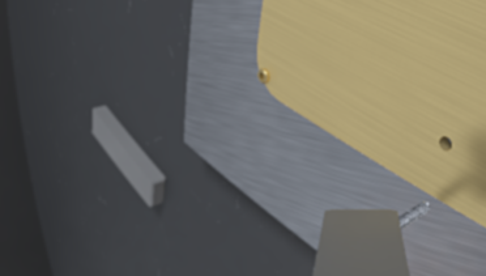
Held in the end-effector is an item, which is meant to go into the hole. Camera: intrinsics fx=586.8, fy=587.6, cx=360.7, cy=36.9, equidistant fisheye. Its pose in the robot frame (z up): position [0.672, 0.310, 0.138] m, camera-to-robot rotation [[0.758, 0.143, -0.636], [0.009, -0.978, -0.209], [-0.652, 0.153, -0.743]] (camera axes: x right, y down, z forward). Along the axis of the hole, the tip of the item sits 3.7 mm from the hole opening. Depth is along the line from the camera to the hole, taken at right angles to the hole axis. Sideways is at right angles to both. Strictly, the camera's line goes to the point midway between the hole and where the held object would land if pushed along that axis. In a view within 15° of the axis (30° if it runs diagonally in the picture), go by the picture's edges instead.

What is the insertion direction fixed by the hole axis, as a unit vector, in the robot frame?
[0.00, 0.00, -1.00]

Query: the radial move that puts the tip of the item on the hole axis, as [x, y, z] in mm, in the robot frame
[2.3, 16.2, 0.0]

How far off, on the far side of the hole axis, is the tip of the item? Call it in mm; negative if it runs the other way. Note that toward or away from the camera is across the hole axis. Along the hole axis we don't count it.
12.4

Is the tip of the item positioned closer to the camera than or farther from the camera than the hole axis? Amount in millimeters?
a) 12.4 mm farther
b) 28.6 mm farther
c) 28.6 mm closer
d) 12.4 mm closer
a

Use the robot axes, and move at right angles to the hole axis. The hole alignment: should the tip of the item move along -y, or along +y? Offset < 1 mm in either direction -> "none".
+y

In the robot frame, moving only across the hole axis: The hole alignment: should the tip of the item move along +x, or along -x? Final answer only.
+x

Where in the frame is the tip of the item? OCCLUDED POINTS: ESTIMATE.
(425, 207)

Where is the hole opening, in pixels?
(445, 143)

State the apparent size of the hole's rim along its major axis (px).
15 px

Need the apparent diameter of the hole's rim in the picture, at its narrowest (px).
12 px

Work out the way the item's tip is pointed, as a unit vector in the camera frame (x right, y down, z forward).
[0.65, -0.16, 0.74]

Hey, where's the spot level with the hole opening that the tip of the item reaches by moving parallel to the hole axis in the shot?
(433, 201)

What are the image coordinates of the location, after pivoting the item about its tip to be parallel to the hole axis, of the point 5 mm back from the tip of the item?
(413, 214)
